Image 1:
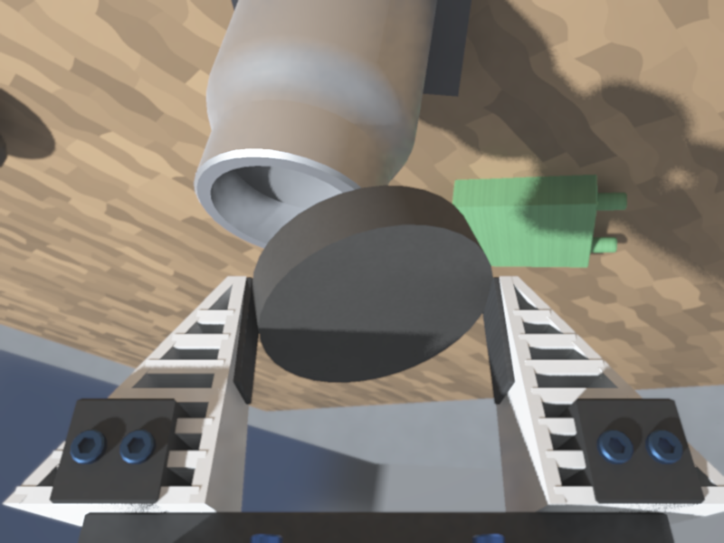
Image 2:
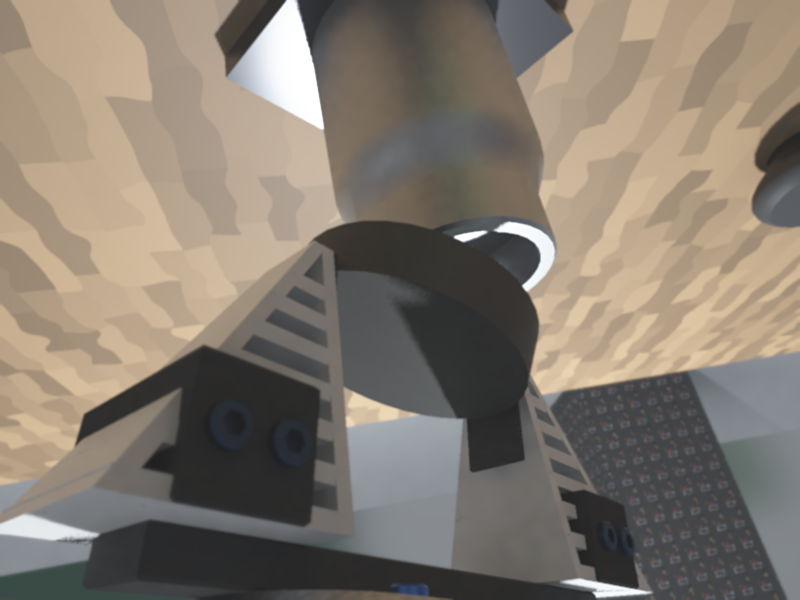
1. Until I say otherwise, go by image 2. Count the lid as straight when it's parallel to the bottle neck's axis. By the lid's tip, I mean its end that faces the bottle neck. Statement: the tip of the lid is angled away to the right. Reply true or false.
true
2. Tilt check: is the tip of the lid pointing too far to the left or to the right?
right
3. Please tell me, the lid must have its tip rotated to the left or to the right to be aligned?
To the left.
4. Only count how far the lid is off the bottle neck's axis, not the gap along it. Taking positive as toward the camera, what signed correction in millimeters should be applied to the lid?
-17.7 mm
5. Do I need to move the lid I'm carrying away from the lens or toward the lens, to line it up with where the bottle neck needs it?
I need to move it away from the lens.
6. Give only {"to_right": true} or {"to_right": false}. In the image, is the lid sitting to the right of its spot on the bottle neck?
{"to_right": false}
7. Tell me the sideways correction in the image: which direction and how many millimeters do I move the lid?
Right, 12.3 mm
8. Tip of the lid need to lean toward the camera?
Yes
